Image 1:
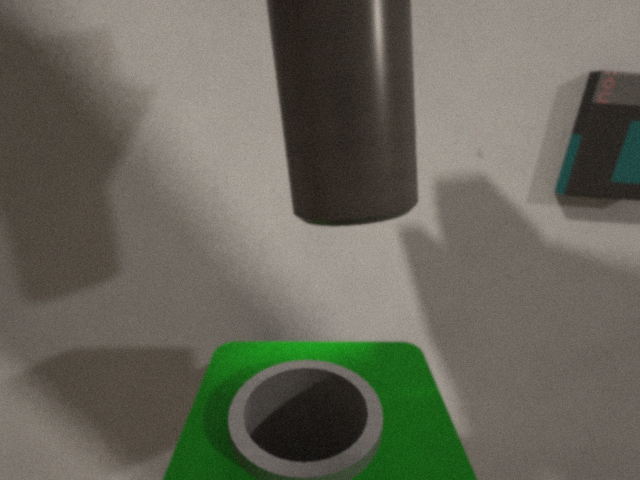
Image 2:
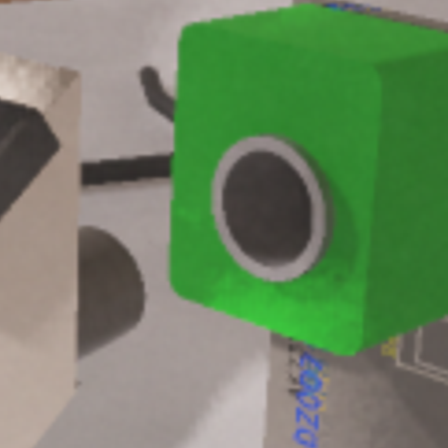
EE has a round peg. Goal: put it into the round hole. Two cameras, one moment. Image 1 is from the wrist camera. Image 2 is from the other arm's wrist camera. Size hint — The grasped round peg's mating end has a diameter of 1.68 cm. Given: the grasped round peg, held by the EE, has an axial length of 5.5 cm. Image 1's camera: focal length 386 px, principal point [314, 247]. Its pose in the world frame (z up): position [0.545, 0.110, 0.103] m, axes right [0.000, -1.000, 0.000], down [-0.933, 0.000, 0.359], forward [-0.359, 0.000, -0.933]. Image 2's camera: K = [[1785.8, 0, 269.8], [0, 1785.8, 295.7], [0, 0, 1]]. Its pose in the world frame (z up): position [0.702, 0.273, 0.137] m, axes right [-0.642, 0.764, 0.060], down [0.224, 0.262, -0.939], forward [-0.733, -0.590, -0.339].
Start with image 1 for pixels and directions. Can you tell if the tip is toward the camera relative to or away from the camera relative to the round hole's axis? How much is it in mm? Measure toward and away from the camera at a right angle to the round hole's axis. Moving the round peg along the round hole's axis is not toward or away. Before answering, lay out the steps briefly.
Image 1: tip at [355, 212], round hole at [305, 408]
Image 2: tip at [103, 279], round hole at [266, 209]
Let g be the gap along the axis, d the offset away from image 1's camera, and s the offset to the right in image 1
s ≈ 6.5 mm
In image 1 it looks 24.4 mm out along the axis: 0.72 g + 0.69 d - 0.05 s = 24.4
In image 2 it looks 3.1 mm across the axis (down is positive): 0.88 d - 0.48 s = 3.1
Solving: g = 27.6 mm, d = 7.1 mm
Answer: 7.1 mm away
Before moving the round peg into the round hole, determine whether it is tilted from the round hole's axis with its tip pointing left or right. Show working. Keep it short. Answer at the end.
Tip at [355, 212]
20 mm back along its center line: [341, 52]
If it were straight, that would be at [361, 48]
The difference has a component of 19.0 px left
At about 8.38 px/mm, that's 19.0 / 8.38 = 2.3 mm
Its tail end leans asin(2.3 / 20) = 7° that way, so its tip points right
Answer: Right
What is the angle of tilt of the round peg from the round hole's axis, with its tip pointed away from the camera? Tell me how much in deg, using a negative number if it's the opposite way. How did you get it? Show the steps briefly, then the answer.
If it were straight, the round peg would be seen about 74° from end-on
It's seen about 78° from end-on
Its tail end leans 78 - 74 = 4° away from the camera, so its tip points toward the camera
Answer: -4
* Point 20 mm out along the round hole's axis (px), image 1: [304, 284]
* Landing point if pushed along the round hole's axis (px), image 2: [230, 241]
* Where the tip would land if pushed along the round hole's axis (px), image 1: [348, 376]
